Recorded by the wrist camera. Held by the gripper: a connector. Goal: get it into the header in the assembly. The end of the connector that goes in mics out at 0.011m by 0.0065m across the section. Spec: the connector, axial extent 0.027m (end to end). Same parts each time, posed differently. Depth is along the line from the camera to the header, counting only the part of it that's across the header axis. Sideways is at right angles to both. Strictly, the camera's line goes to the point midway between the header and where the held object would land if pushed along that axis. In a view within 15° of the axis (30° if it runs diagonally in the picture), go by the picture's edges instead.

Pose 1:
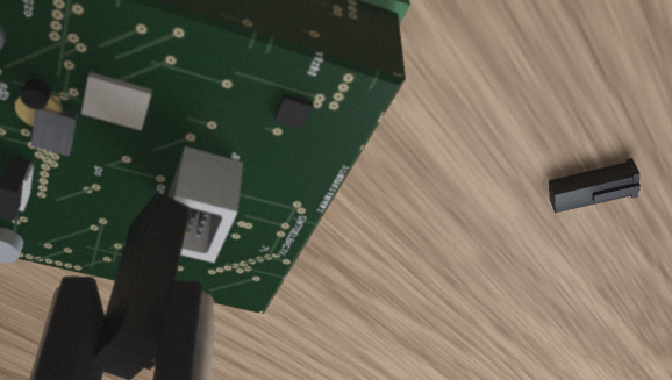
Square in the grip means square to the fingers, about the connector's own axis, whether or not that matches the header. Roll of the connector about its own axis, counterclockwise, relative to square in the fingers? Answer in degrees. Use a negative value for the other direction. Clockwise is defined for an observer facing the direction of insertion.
-31
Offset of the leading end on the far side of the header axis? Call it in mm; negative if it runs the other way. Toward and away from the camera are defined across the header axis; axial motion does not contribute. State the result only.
-2.8
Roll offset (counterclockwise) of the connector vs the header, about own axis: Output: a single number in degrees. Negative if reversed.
-14
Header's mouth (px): (195, 231)
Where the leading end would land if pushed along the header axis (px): (160, 214)
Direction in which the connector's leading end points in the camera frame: [0.06, -0.73, 0.68]

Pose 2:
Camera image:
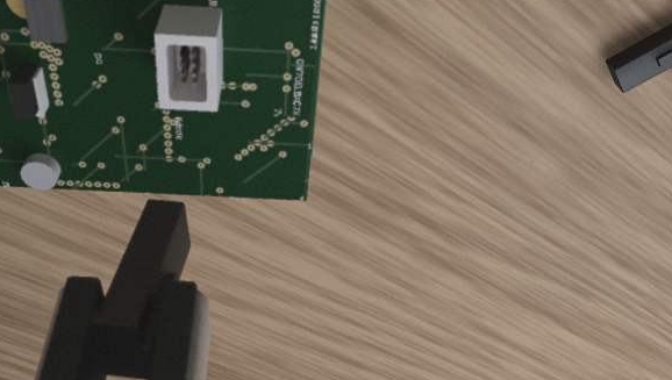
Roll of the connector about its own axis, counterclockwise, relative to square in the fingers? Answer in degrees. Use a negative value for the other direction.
+4
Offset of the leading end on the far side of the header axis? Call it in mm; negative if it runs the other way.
+16.6
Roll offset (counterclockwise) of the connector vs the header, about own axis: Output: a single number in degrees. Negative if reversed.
+4
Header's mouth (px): (187, 74)
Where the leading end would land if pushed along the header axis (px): (185, 149)
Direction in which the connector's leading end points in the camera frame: [0.14, -0.66, 0.74]

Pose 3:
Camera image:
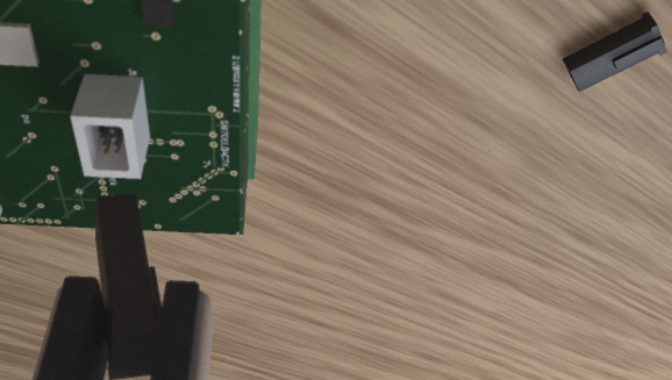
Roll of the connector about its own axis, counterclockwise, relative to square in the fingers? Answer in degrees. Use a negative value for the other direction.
-10
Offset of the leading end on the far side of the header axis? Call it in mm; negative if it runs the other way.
-1.6
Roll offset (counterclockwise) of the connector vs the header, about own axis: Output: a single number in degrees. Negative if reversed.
-10
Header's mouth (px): (107, 148)
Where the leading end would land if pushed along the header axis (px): (131, 148)
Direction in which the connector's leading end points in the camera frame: [-0.26, -0.73, 0.63]

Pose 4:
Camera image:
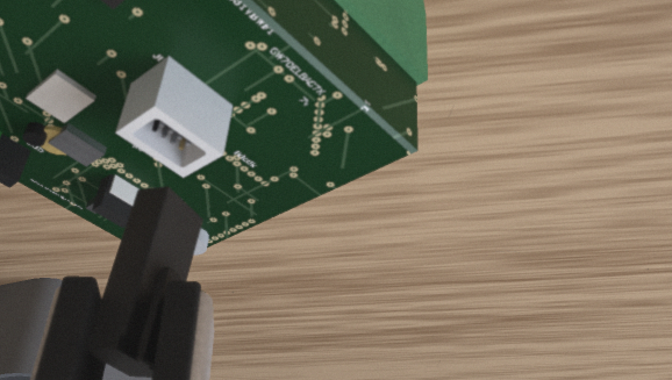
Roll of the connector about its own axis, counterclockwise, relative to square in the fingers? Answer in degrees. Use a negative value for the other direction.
+28
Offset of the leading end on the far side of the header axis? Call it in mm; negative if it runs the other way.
+1.4
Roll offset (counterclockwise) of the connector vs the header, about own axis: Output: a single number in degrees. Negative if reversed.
-18
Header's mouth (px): (169, 144)
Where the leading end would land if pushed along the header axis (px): (183, 152)
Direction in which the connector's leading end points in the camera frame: [0.17, -0.85, 0.49]

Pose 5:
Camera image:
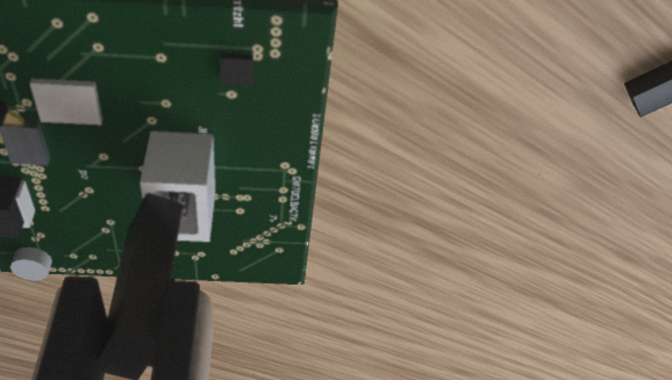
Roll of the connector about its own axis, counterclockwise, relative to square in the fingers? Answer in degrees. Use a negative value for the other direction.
-23
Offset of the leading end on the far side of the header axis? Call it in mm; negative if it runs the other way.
+1.0
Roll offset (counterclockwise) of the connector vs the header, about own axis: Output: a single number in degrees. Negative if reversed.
-23
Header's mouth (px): (176, 213)
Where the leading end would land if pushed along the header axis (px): (155, 213)
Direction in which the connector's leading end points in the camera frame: [0.01, -0.72, 0.69]

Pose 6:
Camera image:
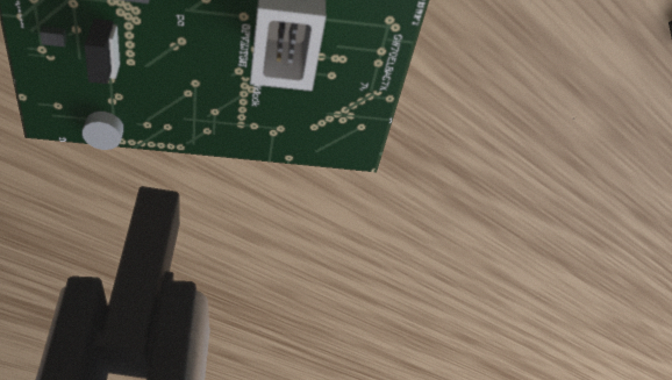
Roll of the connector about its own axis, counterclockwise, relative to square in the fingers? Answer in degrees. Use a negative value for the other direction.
-4
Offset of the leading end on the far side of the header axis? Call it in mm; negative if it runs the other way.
+20.2
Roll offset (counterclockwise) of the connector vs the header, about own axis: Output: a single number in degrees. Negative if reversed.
-1
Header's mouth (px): (286, 51)
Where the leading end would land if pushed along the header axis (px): (174, 127)
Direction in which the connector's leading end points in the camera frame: [0.11, -0.84, 0.53]

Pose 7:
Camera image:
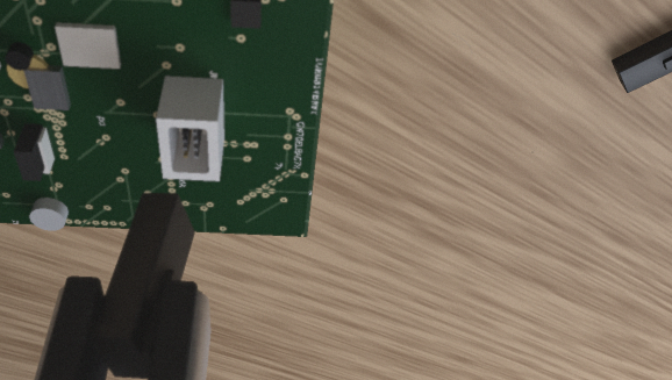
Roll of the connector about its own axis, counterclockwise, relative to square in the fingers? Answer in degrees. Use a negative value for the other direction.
+13
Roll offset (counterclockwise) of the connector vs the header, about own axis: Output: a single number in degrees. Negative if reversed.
+12
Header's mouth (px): (189, 151)
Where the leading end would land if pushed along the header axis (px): (180, 149)
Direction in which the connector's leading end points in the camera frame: [0.14, -0.76, 0.63]

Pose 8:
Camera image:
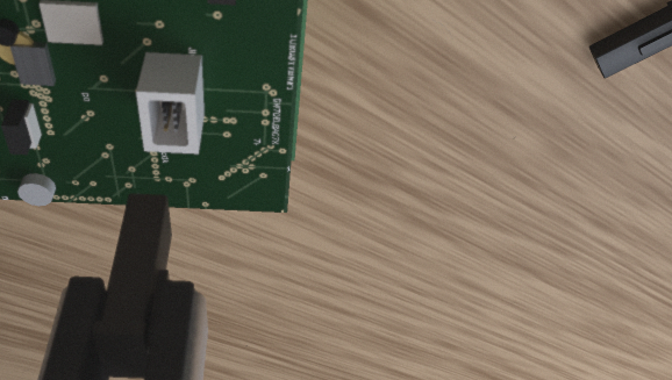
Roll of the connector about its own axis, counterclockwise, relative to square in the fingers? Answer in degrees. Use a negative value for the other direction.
0
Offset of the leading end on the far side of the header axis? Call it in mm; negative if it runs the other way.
0.0
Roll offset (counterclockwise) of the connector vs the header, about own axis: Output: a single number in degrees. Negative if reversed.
0
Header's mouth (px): (168, 124)
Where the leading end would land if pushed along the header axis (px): (168, 124)
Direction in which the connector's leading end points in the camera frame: [0.01, -0.74, 0.67]
